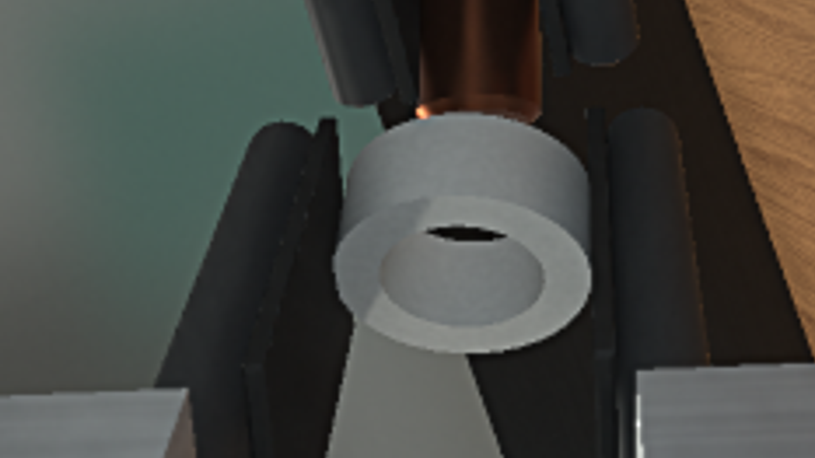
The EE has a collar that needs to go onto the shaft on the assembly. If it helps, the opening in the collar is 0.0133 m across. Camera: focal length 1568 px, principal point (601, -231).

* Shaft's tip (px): (479, 123)
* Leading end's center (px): (469, 193)
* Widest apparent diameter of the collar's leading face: 244 px
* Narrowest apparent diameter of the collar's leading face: 156 px
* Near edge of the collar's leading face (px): (473, 110)
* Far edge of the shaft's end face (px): (479, 137)
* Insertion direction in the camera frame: [-0.04, -0.88, 0.47]
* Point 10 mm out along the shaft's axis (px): (479, 240)
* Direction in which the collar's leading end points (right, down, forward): [0.00, -0.59, 0.80]
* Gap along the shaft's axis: 6 mm
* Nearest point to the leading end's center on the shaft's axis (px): (479, 196)
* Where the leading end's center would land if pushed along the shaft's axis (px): (469, 119)
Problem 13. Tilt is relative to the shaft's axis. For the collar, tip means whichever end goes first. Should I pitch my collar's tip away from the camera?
No.
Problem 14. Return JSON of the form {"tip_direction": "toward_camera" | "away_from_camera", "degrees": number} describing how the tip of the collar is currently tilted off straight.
{"tip_direction": "away_from_camera", "degrees": 25}
